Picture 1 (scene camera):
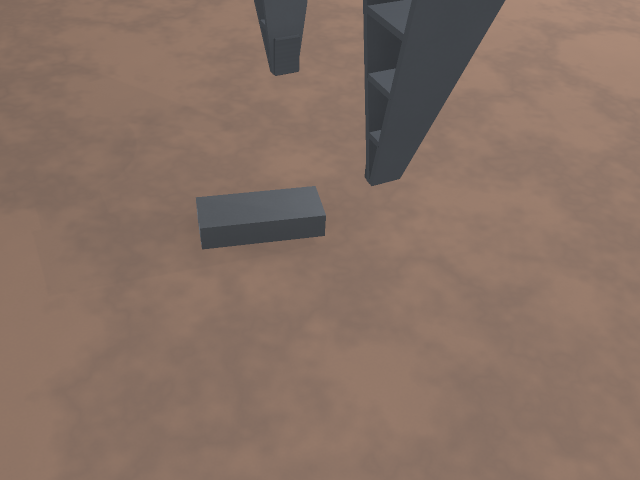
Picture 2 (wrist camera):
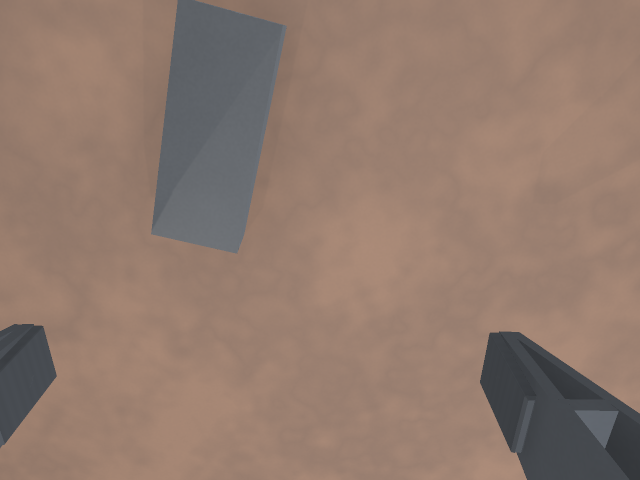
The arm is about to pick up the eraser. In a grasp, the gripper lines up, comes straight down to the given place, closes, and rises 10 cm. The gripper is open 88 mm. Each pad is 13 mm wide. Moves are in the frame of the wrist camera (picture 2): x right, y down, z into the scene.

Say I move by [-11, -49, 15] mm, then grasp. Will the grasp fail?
No

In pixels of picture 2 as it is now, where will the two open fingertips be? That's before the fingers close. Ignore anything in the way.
[42, 127] and [415, 133]
